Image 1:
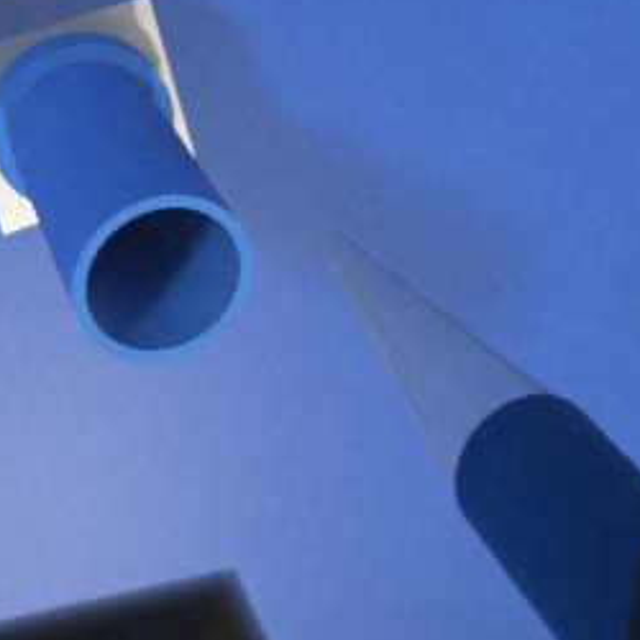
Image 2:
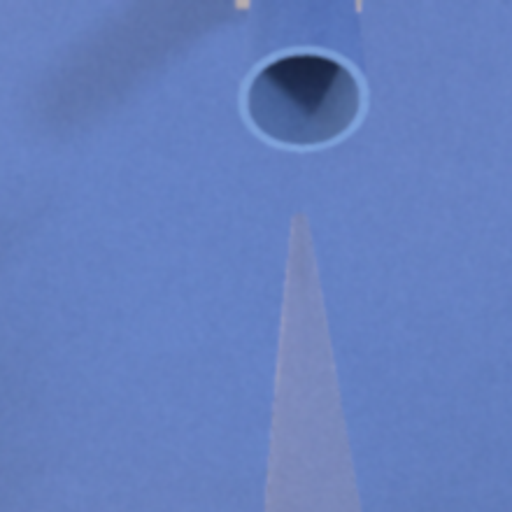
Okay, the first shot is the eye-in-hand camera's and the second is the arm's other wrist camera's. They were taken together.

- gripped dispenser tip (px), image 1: (333, 241)
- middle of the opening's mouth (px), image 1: (164, 279)
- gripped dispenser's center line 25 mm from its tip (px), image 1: (416, 338)
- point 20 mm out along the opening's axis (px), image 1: (209, 362)
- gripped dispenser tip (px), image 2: (300, 218)
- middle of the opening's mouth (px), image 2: (303, 101)
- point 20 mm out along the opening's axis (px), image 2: (305, 191)
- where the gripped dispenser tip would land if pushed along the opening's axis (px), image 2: (299, 189)
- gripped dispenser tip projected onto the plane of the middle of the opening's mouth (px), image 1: (315, 218)

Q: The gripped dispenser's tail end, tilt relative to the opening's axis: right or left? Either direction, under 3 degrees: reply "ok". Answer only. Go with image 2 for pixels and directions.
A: ok

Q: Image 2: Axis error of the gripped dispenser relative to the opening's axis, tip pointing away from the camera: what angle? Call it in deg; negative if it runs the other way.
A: -1

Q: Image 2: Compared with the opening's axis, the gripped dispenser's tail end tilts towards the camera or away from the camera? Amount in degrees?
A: 1 degree away

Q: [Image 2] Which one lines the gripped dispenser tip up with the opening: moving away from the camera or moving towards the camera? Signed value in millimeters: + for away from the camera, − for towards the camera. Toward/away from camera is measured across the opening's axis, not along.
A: -15

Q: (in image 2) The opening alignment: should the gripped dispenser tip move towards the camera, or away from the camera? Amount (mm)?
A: 15 mm towards

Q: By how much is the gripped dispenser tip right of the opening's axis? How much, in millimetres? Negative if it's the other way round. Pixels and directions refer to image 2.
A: -1

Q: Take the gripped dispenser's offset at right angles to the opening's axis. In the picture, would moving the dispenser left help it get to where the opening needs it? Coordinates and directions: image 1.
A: Yes

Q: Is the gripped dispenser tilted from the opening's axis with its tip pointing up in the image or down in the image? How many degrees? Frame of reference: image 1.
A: 1 degree down

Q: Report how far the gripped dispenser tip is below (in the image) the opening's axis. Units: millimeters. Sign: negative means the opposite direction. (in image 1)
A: -3

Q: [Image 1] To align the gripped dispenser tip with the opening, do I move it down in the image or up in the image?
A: down
